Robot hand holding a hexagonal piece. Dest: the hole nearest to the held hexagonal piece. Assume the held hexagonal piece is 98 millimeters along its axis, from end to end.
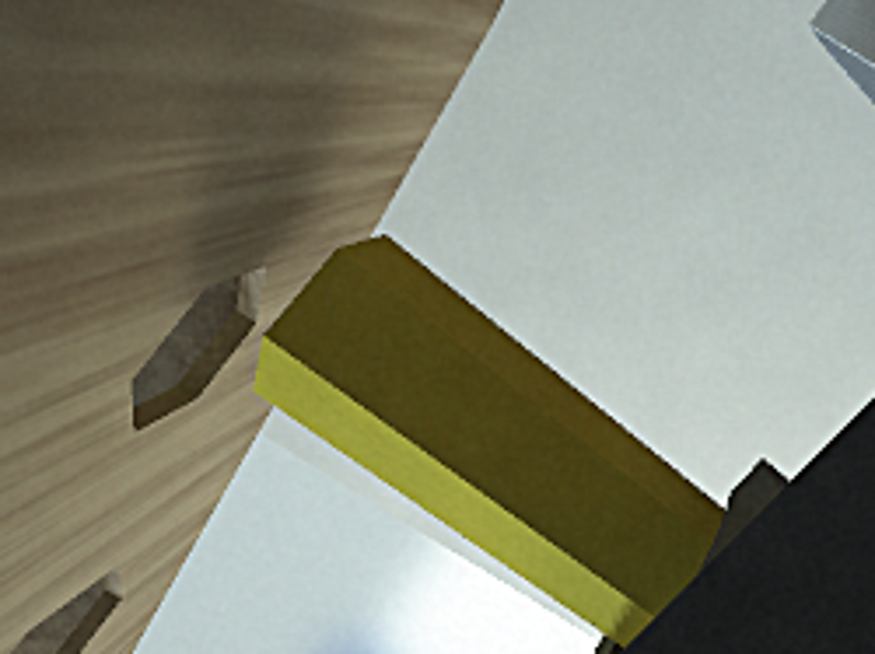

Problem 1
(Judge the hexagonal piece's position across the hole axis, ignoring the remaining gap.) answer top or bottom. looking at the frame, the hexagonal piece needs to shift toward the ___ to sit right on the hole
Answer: bottom

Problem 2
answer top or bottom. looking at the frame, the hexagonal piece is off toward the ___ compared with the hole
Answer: top

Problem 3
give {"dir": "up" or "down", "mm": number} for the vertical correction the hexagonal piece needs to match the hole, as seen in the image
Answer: {"dir": "down", "mm": 7.3}

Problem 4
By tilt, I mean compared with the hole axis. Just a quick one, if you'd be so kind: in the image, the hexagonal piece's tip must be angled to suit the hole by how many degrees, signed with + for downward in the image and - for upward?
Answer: +2°

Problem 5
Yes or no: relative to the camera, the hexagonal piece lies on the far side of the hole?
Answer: No

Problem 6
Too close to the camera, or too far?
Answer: Too close.

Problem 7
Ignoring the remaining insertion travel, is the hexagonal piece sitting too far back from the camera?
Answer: No.
